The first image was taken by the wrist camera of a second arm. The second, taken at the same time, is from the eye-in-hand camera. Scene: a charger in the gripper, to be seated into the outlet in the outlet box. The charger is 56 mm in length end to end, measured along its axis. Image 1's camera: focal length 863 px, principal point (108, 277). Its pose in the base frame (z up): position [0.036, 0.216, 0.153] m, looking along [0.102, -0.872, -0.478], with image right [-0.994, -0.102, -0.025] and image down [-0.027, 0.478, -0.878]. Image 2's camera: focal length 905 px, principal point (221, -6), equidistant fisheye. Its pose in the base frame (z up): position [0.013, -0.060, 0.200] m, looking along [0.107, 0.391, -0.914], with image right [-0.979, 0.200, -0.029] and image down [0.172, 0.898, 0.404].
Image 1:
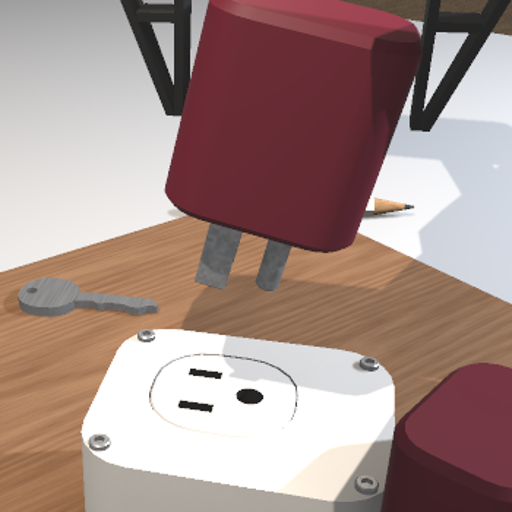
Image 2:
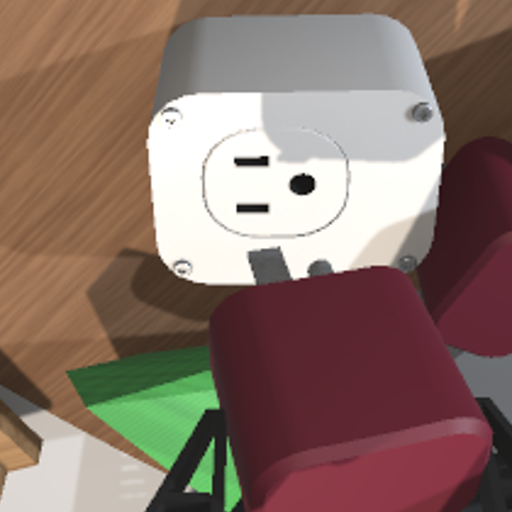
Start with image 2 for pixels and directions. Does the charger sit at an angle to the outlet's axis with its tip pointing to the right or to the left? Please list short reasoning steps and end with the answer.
Tip at (289, 271)
50 mm back along its center line: (365, 470)
If it were straight, that would be at (298, 481)
The difference has a component of 67.8 px to the right
At about 6.56 px/mm, that's 67.8 / 6.56 = 10.3 mm
Its tail end leans asin(10.3 / 50) = 12° that way, so its tip points to the left
So: Left

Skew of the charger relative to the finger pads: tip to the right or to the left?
Left

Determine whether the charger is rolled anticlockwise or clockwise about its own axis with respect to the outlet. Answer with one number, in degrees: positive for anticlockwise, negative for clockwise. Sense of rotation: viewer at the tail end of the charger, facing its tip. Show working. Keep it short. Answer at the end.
Across its tip, its midline runs from (247, 278) to (329, 265)
Matched to the outlet, that would run from (247, 278) to (329, 265)
So it's rolled about 0°
So: 0
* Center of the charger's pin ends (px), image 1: (238, 278)
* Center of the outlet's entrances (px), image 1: (223, 392)
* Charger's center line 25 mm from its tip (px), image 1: (271, 168)
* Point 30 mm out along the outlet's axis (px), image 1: (228, 274)
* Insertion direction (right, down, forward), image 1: [0.03, 0.88, 0.48]
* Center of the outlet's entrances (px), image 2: (275, 185)
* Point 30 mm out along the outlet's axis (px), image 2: (278, 275)
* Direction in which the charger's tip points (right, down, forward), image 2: [-0.18, -0.38, 0.91]
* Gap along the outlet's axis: 29.4 mm
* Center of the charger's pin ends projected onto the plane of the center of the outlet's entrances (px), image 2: (284, 184)
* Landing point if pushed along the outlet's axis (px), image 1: (232, 393)

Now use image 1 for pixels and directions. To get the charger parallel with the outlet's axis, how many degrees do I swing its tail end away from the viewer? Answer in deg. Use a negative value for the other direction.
1
